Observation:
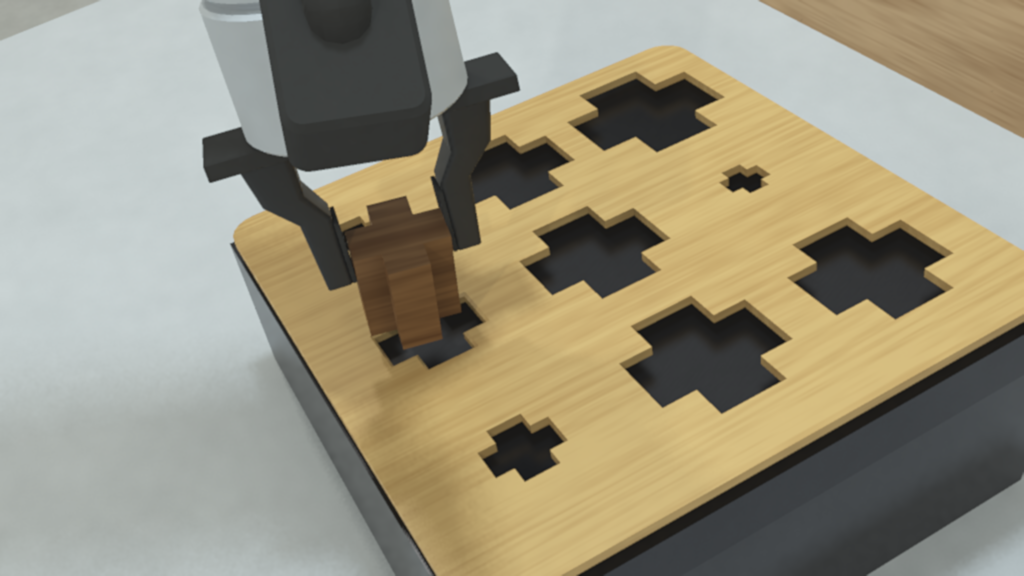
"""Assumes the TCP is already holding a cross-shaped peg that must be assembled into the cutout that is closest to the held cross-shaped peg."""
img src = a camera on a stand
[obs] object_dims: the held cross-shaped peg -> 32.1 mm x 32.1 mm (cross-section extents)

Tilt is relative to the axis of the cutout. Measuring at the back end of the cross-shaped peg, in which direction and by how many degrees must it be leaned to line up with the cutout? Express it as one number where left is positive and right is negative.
+3°
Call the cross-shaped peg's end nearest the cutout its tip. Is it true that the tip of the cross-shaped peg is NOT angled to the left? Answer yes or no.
no
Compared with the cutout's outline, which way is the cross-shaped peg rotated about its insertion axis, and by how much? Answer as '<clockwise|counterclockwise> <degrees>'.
clockwise 12
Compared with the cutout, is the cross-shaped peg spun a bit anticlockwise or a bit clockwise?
clockwise
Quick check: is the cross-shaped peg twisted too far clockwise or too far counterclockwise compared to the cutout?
clockwise
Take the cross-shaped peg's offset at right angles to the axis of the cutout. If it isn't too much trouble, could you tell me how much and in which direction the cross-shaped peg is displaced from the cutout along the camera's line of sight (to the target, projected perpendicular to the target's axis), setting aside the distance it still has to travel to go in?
2 mm away from the camera
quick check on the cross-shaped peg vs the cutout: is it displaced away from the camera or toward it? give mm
away from the camera, 2 mm
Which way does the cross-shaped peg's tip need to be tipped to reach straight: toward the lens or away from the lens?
Toward the lens, by 11°.
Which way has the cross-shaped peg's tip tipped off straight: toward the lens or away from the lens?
Away from the lens, by 11°.
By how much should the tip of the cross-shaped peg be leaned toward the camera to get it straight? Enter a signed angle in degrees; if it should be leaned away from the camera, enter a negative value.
11°
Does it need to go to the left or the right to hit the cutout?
right
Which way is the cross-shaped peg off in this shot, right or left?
It's off to the left.
